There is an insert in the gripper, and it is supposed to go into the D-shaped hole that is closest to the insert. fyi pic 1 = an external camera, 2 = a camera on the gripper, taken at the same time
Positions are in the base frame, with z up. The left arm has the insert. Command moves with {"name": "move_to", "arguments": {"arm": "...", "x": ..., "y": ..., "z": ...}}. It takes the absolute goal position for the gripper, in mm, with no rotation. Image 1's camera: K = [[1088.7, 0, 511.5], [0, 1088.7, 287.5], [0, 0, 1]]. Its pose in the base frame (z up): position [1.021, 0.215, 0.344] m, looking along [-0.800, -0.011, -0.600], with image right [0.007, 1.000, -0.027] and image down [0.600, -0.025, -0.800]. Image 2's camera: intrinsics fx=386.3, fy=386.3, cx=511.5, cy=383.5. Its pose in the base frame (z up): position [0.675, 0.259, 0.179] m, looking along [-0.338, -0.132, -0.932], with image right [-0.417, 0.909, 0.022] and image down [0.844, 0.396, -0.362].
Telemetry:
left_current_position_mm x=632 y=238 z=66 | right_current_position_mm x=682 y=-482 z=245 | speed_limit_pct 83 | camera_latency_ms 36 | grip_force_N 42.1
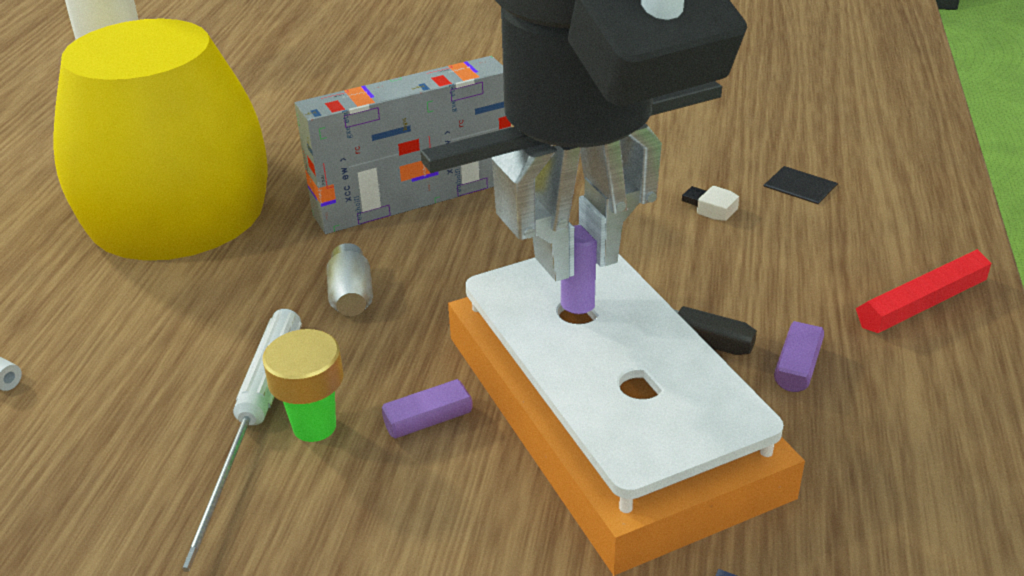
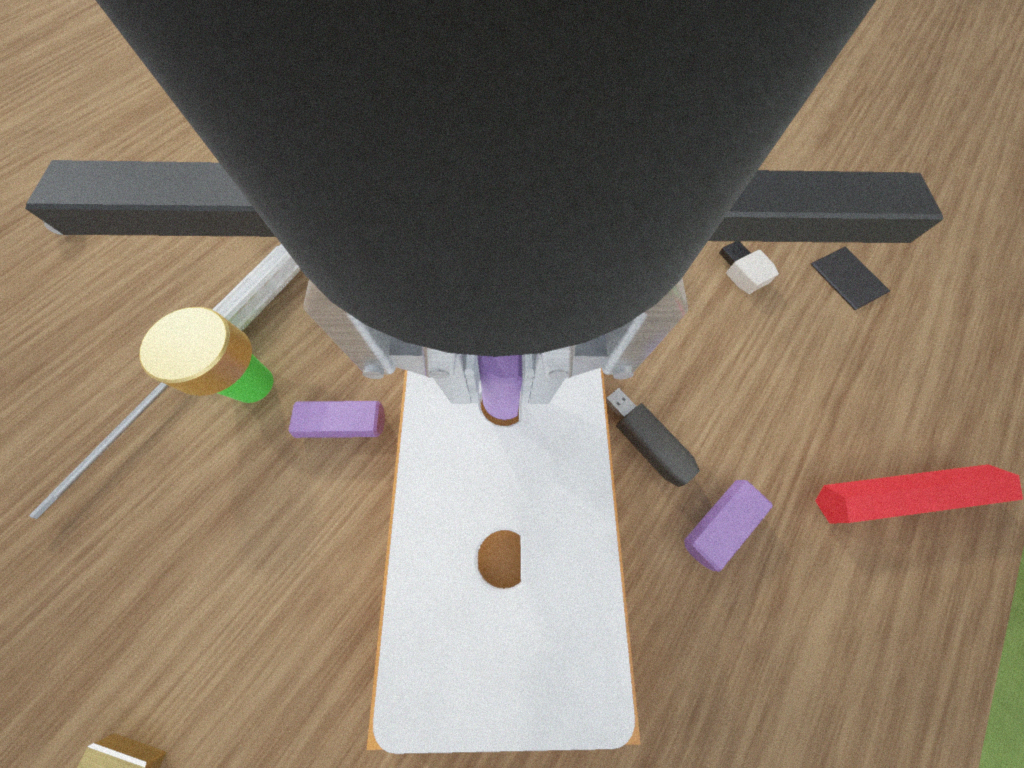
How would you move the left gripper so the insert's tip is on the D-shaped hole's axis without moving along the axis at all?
{"name": "move_to", "arguments": {"arm": "left", "x": 632, "y": 238, "z": 66}}
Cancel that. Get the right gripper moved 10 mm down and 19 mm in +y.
{"name": "move_to", "arguments": {"arm": "right", "x": 682, "y": -463, "z": 235}}
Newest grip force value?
42.1 N
